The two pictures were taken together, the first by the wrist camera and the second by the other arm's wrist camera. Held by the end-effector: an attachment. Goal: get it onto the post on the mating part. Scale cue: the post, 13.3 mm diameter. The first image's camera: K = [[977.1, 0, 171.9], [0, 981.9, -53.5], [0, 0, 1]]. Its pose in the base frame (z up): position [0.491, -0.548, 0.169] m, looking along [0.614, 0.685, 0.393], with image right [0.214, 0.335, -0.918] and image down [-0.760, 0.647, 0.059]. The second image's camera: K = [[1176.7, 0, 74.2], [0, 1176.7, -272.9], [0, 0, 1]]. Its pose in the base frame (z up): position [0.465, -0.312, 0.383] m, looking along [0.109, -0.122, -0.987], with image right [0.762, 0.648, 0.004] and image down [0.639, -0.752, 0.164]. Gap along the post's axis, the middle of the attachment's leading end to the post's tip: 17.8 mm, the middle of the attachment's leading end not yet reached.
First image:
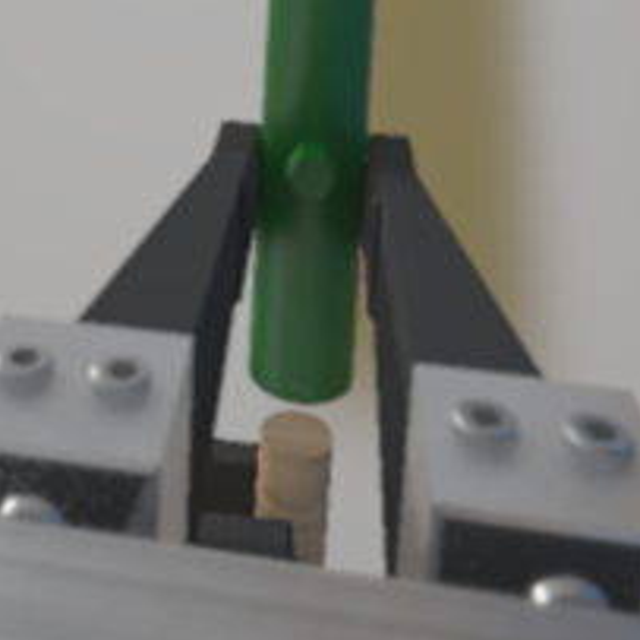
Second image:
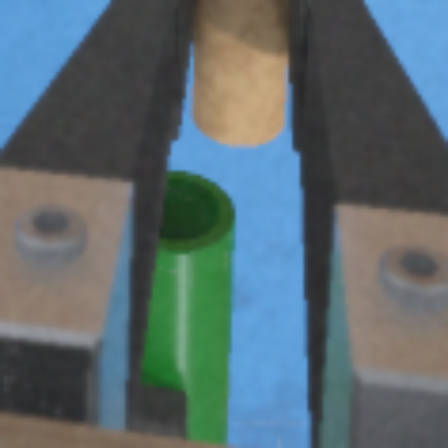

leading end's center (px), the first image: (300, 373)
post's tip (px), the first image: (296, 433)
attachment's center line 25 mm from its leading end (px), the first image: (308, 236)
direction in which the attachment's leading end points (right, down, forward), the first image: [-0.03, 0.99, 0.17]
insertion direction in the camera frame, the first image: [-0.03, 0.98, 0.17]
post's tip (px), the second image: (238, 116)
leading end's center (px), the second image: (175, 208)
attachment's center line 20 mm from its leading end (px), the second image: (174, 313)
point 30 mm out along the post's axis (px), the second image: (231, 282)
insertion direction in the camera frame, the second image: [-0.01, -0.95, -0.31]
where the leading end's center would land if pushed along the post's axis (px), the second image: (177, 109)
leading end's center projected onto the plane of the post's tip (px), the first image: (294, 466)
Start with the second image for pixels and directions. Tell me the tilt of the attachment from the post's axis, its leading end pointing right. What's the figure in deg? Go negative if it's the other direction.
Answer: 0
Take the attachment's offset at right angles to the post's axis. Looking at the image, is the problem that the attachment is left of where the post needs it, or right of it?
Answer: It's left of it.
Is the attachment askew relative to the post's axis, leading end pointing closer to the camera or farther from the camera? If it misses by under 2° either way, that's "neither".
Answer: neither
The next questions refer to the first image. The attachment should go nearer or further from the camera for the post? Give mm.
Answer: Further, 9 mm.
